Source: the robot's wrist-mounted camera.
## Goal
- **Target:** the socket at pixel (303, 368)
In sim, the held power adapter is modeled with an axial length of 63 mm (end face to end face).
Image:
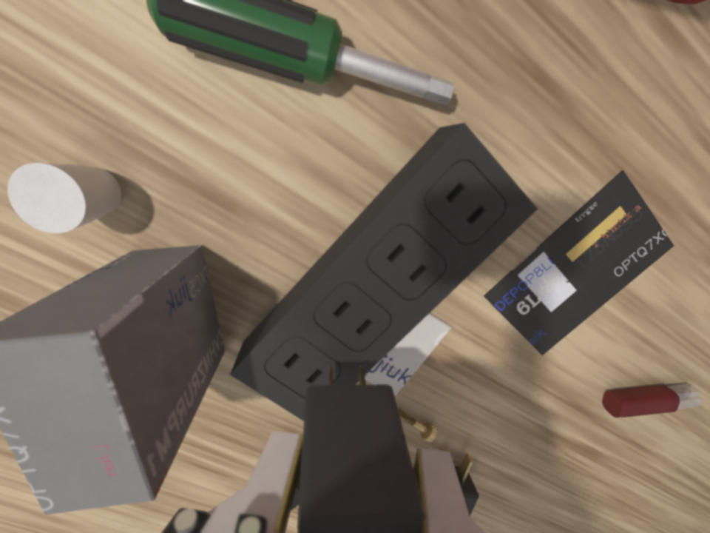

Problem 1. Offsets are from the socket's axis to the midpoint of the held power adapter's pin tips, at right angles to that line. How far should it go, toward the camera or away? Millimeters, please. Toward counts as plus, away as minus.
-2.2 mm
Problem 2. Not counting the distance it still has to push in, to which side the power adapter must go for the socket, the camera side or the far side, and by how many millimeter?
To the far side, 2.2 mm.
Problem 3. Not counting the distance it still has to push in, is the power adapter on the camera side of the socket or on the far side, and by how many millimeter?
On the camera side, 2.2 mm.
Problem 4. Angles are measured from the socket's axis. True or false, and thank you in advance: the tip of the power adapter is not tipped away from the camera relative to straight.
True
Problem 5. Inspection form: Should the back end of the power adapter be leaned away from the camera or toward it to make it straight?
The back end should be leaned 5° toward the camera.
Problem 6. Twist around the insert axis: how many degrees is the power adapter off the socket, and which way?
40°, counterclockwise
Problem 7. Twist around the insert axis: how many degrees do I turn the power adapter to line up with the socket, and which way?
40°, clockwise
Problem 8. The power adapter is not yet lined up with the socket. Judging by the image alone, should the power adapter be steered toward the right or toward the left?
Toward the left
